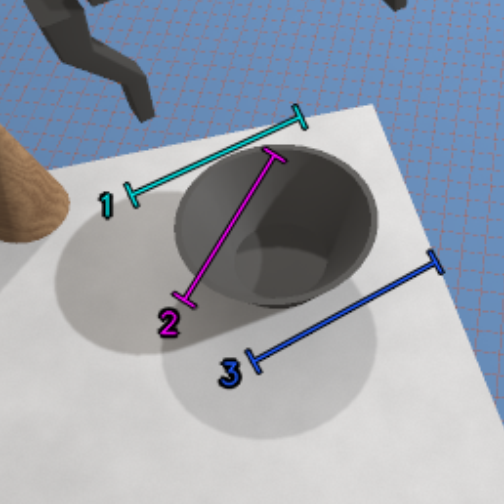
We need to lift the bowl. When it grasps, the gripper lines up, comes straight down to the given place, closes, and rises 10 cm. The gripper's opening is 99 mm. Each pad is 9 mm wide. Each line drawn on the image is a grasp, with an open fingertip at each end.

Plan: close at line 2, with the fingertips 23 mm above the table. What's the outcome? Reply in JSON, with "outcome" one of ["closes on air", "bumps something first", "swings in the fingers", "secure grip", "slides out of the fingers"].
{"outcome": "secure grip"}
